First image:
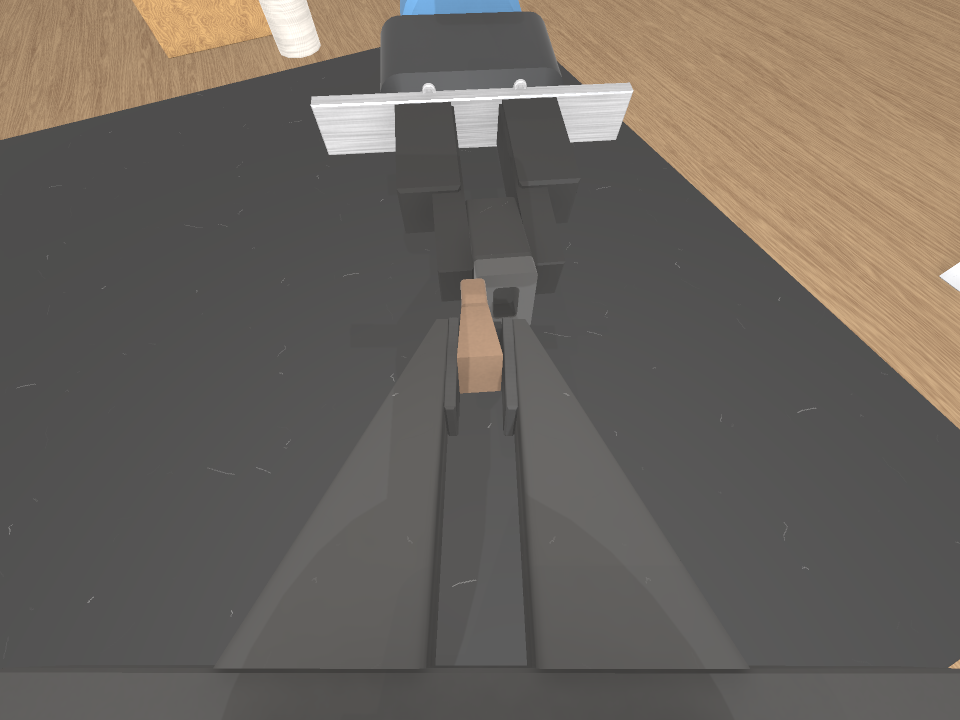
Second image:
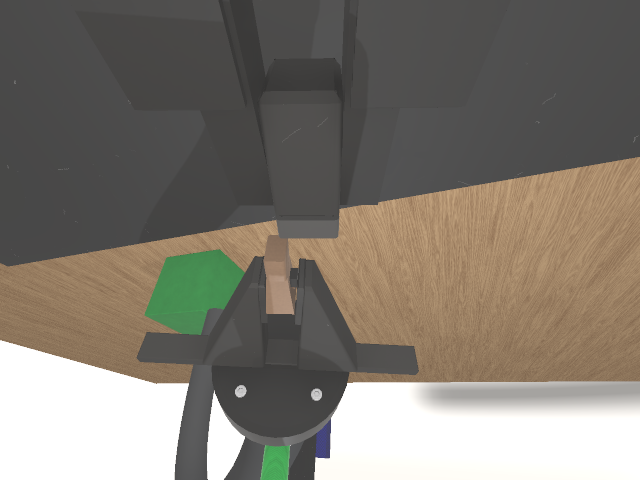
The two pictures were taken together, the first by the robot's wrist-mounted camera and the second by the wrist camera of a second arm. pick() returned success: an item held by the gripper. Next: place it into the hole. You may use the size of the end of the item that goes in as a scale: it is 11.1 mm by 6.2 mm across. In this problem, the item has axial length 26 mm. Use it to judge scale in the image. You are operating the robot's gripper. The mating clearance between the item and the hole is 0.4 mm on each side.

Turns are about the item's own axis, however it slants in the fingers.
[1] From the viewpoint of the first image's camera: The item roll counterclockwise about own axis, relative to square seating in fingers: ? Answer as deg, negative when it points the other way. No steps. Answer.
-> 0
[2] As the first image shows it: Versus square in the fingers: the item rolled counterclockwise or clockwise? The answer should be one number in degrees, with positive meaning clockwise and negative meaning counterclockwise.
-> 0
